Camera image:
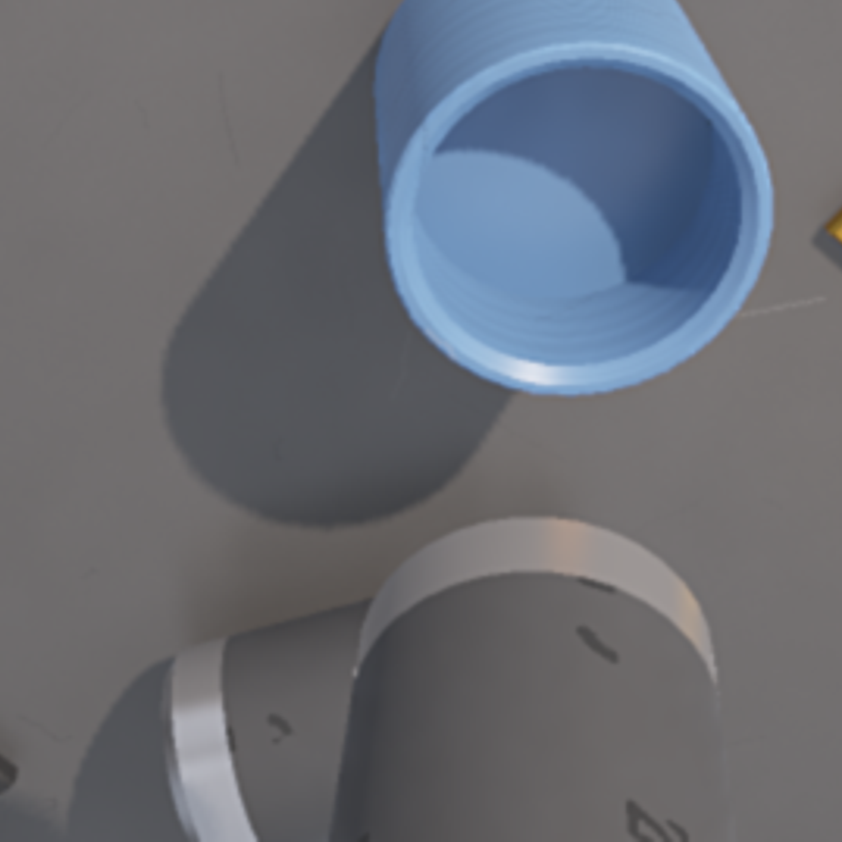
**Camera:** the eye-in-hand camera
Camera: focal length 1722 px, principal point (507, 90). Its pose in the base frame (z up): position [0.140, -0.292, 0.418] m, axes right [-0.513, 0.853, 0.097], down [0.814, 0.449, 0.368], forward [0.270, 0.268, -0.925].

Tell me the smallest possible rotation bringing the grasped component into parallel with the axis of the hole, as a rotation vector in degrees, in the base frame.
[-6, -4, 0]
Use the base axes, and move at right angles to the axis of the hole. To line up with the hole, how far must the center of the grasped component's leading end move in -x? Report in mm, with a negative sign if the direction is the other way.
17.3
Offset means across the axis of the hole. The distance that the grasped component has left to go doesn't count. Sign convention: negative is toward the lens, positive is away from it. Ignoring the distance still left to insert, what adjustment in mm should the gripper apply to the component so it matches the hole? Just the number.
-12.2
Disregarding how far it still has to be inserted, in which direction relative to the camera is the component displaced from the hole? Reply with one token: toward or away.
away
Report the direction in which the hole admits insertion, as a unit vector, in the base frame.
[0.00, 0.00, -1.00]
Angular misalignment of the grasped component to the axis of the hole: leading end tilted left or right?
Right
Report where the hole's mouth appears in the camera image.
(580, 228)
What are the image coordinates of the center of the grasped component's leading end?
(535, 646)
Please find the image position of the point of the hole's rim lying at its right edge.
(743, 190)
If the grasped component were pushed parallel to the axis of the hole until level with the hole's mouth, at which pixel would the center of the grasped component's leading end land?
(487, 358)
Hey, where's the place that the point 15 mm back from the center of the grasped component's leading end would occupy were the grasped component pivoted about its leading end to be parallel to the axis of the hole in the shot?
(559, 787)
